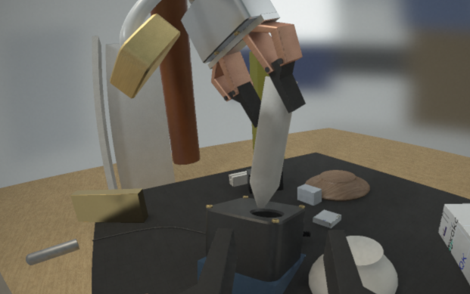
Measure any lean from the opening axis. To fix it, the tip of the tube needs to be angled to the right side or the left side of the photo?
It needs to be angled to the right side.

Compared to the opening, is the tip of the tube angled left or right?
Left.

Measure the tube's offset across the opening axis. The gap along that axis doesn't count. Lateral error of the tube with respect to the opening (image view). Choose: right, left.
Left

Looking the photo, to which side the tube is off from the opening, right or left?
Left

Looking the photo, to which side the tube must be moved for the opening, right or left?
Right

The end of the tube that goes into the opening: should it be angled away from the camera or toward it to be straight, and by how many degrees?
Toward the camera, 15°
